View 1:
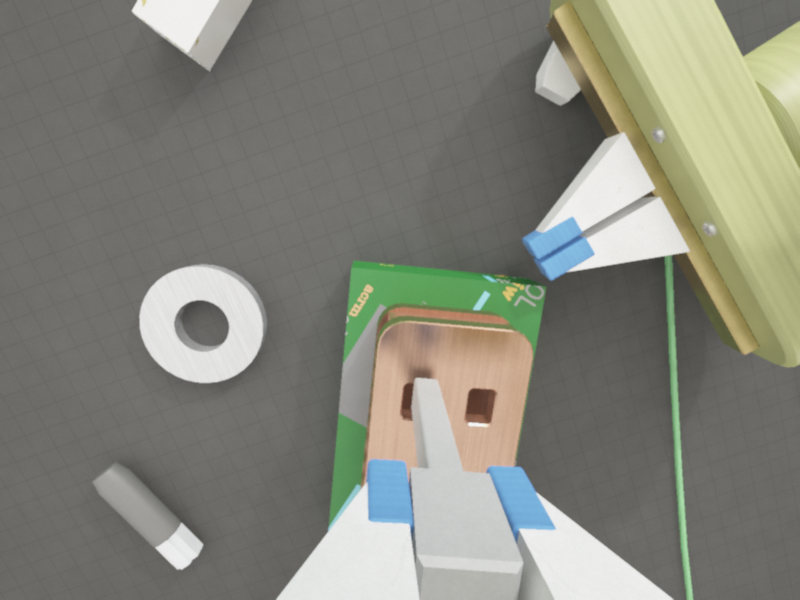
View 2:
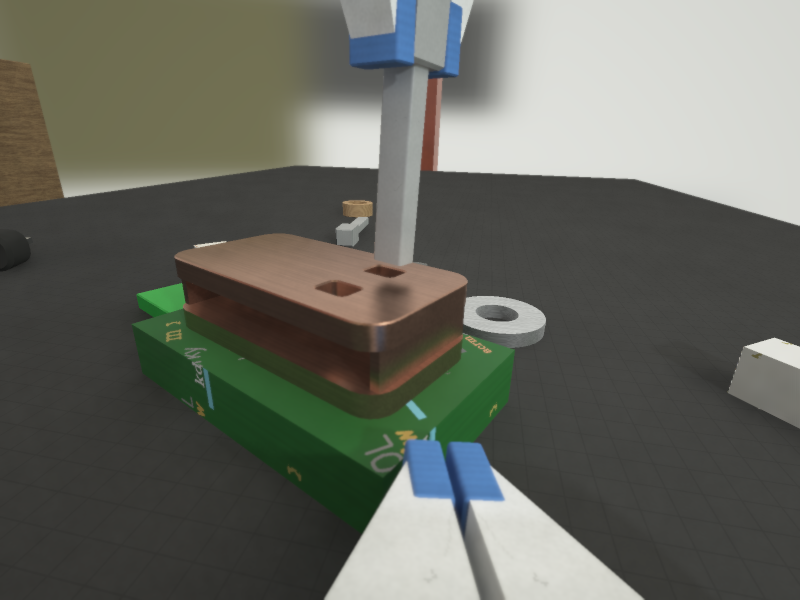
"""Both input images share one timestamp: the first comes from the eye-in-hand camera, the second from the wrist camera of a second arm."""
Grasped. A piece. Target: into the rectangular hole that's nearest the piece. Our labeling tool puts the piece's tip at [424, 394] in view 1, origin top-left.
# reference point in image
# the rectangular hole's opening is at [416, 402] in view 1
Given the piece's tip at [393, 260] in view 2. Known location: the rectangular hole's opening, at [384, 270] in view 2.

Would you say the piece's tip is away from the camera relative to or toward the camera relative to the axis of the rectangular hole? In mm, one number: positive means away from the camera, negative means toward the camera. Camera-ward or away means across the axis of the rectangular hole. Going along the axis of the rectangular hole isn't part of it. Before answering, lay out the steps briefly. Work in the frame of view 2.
View 2: tip at [393, 260], rectangular hole at [384, 270]
View 1: tip at [424, 394], rectangular hole at [416, 402]
Let g be the gap along the axis, d the offset away from view 2's camera, and s the offset to the right in view 2
s ≈ 2.8 mm
In view 2 it looks 3.3 mm out along the axis: 0.95 g + 0.31 d = 3.3
In view 1 it looks 3.1 mm across the axis (right is positive): -0.94 d - 0.33 s = 3.1
Solving: g = 4.9 mm, d = -4.3 mm
Answer: -4.3
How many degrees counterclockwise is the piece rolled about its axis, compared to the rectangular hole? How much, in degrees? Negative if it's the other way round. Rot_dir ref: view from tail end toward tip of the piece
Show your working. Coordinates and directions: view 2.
Across its tip, its midline runs from [379, 257] to [407, 264]
Matched to the rectangular hole, that would run from [380, 257] to [406, 264]
So it's rolled about 1° counterclockwise
Answer: 1
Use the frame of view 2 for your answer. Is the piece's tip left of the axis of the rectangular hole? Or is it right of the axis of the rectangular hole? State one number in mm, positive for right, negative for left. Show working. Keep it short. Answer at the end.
Tip at [393, 260], rectangular hole at [384, 270]
Gap along the axis ≈ 4.8 mm
Pushed straight in, it lands at [392, 274]
Its miss has a component of 8.7 px right
Scale that way ≈ 3.04 px/mm
Offset = 8.7 / 3.04 = 2.9 mm
Answer: 2.9
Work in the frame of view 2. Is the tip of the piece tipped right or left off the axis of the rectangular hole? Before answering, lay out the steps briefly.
Tip at [393, 260]
50 mm back along its center line: [404, 88]
If it were straight, that would be at [396, 87]
The difference has a component of 8.5 px right
At about 3.58 px/mm, that's 8.5 / 3.58 = 2.4 mm
Its tail end leans asin(2.4 / 50) = 3° that way, so its tip points left
Answer: Left
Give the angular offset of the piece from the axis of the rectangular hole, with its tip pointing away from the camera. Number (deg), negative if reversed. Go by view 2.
-1
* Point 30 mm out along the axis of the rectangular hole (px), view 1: [427, 450]
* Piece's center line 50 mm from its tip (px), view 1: [441, 487]
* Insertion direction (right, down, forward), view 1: [-0.06, -0.20, 0.98]
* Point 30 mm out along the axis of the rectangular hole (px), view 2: [385, 178]
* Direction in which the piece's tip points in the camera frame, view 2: [-0.07, 0.94, 0.33]
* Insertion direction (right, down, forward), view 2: [-0.02, 0.94, 0.35]
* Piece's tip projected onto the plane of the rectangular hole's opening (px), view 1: [423, 388]
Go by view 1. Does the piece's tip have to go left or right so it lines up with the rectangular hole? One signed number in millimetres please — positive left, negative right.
3.2
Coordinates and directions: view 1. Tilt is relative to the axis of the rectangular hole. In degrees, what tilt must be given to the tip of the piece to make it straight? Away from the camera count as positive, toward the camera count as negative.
-2°
